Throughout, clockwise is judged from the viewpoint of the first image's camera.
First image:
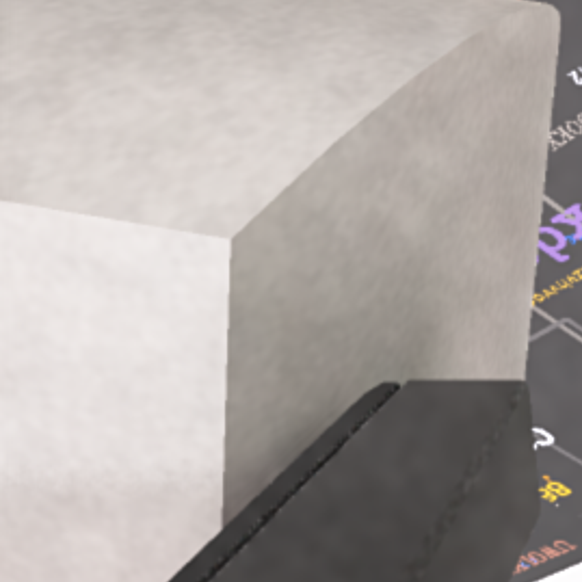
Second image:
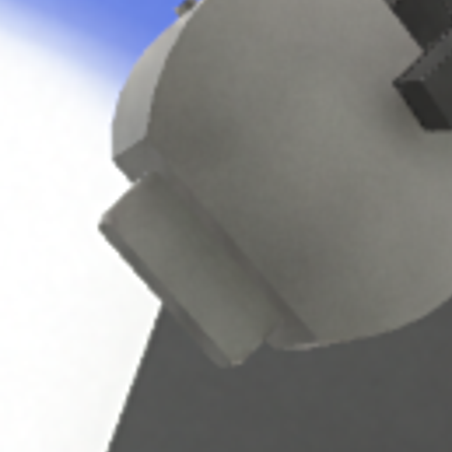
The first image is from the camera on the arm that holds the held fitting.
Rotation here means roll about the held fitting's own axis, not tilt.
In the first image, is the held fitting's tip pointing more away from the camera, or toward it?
Away
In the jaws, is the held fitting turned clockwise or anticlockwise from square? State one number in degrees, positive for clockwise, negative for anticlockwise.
+11
